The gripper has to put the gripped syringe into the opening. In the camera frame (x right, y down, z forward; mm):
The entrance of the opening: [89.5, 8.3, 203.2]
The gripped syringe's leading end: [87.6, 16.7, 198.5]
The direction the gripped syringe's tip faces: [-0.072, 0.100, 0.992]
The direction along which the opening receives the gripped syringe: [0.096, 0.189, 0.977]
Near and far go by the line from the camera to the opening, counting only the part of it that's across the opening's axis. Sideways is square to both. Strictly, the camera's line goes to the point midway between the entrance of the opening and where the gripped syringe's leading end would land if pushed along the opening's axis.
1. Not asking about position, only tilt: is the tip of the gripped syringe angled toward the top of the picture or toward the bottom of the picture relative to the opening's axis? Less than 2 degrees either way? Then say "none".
Up
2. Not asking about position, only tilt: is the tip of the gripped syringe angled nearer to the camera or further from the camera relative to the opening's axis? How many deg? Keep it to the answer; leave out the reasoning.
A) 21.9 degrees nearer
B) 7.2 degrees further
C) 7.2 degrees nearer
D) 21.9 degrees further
C
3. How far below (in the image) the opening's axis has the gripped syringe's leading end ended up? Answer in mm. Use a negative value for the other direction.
7.9
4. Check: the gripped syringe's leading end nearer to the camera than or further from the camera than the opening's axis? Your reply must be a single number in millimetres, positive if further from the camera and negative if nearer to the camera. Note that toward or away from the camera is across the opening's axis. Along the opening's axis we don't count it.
-4.7
